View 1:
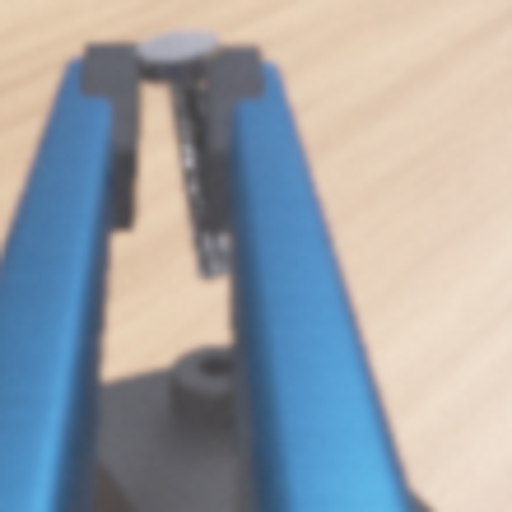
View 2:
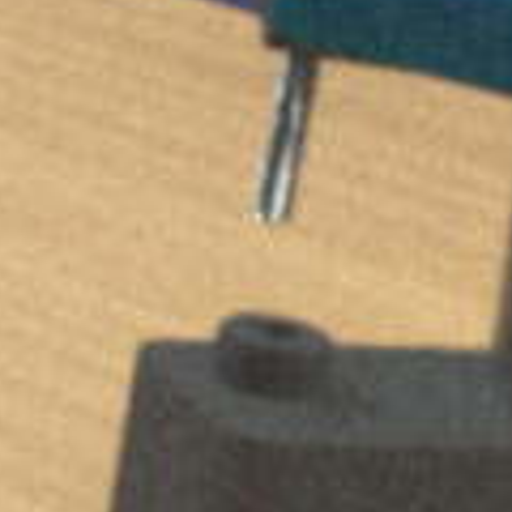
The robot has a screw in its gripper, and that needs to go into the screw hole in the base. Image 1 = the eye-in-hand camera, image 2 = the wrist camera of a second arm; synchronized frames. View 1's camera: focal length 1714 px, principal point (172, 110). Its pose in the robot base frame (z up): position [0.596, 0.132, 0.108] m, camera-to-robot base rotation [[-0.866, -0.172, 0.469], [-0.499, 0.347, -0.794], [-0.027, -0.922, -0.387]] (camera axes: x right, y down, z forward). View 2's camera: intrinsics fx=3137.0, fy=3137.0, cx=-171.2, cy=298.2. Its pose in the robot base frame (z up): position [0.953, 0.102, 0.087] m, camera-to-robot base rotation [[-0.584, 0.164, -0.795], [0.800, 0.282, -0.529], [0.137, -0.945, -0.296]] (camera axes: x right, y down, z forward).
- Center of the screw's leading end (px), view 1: (212, 274)
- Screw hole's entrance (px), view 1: (217, 366)
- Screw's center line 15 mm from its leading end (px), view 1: (195, 161)
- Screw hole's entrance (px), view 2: (276, 329)
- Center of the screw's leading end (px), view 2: (271, 217)
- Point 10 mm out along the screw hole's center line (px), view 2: (295, 232)
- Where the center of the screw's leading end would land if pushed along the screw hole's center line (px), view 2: (251, 326)
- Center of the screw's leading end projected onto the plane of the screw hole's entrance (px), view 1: (214, 355)
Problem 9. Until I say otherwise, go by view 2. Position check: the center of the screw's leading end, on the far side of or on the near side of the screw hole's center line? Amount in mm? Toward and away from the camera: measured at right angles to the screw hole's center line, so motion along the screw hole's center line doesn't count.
1 mm to the near side
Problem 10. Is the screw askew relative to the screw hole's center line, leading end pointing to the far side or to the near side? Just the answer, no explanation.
Far side
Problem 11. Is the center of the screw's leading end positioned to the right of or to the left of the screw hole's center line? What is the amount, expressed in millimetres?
3 mm left
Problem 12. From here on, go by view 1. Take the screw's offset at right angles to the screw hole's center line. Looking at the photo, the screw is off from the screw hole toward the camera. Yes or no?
No
